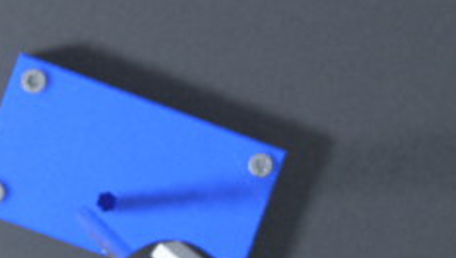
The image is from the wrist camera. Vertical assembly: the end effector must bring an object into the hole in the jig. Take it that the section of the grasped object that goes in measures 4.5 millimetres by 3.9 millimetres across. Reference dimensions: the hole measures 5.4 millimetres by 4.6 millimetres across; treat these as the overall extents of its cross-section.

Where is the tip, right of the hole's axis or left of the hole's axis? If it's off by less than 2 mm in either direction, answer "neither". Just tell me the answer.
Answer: left
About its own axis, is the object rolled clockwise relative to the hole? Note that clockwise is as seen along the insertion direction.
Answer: no
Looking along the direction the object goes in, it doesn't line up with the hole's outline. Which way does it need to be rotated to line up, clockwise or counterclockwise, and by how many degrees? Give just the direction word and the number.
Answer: clockwise 20.7
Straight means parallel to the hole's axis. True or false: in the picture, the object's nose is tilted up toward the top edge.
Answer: True
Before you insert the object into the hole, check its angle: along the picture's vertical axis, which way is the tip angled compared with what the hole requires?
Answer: Up
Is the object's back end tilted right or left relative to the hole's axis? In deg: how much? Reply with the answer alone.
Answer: right, 10.0°
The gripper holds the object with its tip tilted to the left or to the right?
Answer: The tip is tilted to the left.
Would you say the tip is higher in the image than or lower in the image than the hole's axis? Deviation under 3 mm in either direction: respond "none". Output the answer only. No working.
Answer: none
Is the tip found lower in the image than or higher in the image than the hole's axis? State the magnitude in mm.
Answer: lower, 2.1 mm
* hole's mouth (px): [107, 201]
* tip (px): [83, 214]
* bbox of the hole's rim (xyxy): [97, 192, 117, 211]
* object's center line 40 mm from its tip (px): [116, 248]
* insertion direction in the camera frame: [-0.12, -0.03, 0.99]
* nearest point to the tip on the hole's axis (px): [108, 205]
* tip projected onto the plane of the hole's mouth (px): [83, 210]
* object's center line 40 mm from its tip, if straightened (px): [82, 238]
